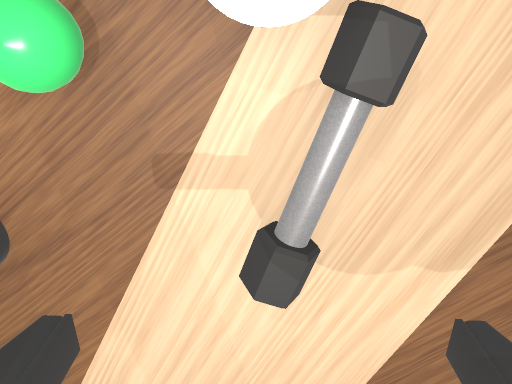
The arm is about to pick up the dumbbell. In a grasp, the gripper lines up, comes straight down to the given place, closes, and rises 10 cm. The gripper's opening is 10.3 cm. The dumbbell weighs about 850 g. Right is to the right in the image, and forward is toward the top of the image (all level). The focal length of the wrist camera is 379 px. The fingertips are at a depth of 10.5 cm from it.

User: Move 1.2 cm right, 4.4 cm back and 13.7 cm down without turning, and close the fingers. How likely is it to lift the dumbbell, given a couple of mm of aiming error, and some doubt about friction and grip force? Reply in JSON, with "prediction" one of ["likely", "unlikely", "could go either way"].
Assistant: {"prediction": "unlikely"}
